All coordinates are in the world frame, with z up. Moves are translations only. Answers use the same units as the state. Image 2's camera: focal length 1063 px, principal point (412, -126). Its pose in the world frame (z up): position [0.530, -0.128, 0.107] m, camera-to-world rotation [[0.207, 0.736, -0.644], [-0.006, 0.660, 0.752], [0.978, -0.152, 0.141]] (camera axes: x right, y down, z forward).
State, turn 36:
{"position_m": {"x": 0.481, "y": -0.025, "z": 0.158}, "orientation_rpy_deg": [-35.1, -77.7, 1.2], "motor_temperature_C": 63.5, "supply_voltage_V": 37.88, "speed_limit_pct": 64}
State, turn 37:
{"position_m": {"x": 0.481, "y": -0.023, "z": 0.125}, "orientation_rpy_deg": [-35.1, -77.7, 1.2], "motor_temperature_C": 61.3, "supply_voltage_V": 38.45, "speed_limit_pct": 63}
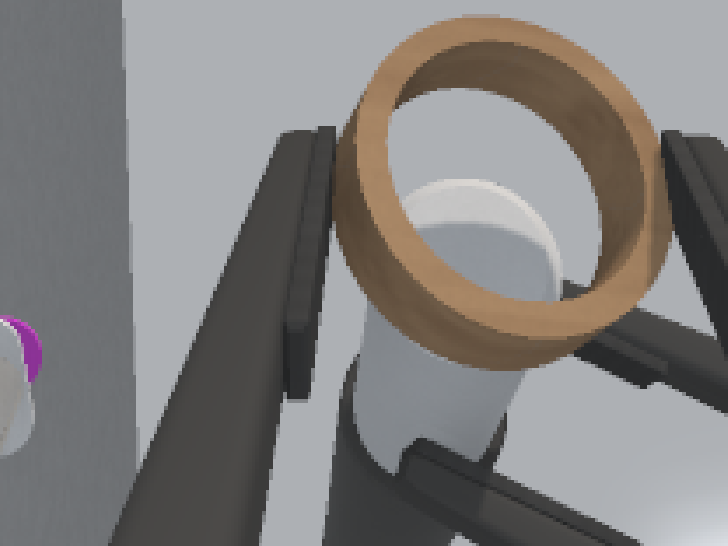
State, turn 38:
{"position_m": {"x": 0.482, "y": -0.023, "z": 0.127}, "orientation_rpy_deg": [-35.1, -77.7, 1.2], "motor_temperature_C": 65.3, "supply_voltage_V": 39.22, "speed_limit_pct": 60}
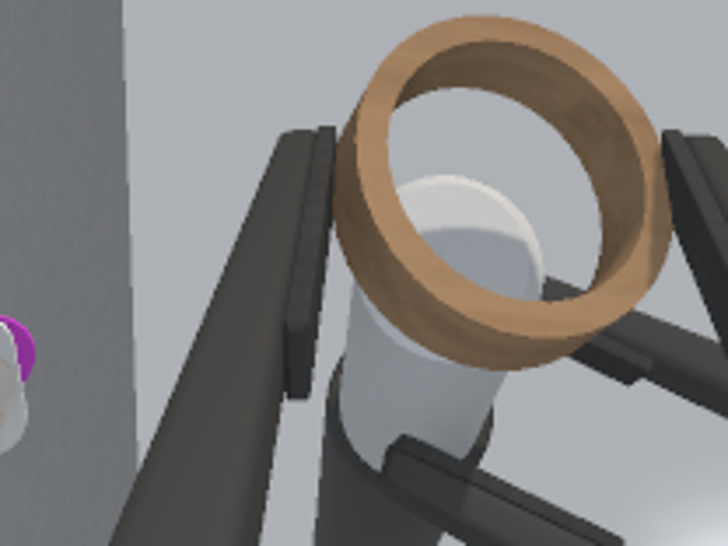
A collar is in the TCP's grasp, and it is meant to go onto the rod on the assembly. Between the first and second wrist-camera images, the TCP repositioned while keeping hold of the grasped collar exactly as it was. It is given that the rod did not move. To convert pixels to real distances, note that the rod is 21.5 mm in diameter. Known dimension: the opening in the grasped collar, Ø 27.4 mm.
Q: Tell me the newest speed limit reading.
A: 60%
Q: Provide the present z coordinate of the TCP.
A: 0.127
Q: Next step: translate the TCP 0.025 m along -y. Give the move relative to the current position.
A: {"x": 0.000, "y": -0.025, "z": 0.000}
